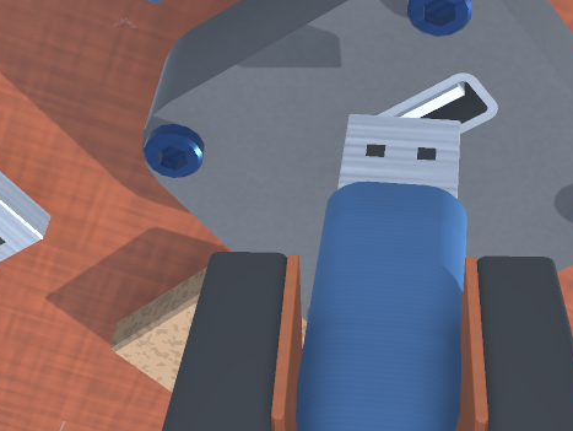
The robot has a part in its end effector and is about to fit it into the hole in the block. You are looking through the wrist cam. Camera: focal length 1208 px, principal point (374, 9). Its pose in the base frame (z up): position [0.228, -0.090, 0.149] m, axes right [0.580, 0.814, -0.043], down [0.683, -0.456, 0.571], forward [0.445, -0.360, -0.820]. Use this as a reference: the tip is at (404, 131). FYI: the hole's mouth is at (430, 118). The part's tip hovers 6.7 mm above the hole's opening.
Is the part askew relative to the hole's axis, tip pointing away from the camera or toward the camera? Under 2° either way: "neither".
neither

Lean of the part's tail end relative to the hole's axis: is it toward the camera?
no

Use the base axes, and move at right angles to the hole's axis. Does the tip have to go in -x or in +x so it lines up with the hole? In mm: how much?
+x, 4.7 mm
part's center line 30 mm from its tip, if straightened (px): (396, 354)

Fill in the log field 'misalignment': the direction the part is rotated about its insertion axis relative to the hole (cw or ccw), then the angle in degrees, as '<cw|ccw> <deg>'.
cw 35.8

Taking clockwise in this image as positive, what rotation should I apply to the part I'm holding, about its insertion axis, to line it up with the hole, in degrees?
-35.8°

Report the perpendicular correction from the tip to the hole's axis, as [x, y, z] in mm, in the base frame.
[4.7, 0.2, 0.0]
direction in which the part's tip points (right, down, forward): [0.09, -0.59, 0.80]

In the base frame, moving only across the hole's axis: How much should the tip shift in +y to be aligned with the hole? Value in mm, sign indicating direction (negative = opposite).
0.2

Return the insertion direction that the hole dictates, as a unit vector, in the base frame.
[0.00, 0.00, -1.00]

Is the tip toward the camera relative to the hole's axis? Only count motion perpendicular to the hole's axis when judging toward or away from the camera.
yes

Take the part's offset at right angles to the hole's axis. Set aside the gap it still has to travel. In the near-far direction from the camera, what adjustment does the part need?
Move it farther from the camera.

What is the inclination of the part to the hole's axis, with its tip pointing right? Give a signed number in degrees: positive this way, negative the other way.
2.5

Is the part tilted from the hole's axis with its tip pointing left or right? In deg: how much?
right, 2.5°

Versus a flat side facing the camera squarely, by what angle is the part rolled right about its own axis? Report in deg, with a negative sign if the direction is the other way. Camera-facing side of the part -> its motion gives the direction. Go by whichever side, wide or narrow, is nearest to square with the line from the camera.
-3.2
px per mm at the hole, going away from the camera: 6.7

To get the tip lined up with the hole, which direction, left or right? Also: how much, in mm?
right, 2.9 mm

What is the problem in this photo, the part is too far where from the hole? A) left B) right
A
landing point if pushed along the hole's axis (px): (405, 92)
